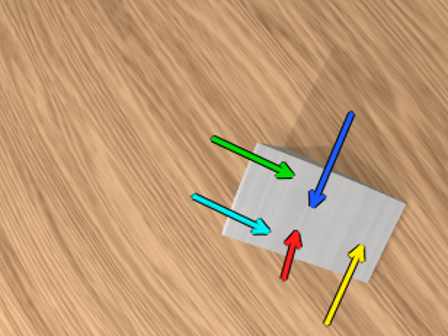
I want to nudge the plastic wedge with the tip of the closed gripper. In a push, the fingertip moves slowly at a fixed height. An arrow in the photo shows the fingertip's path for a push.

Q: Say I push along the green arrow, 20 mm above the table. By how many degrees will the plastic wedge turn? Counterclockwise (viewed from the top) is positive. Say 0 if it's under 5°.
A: -20
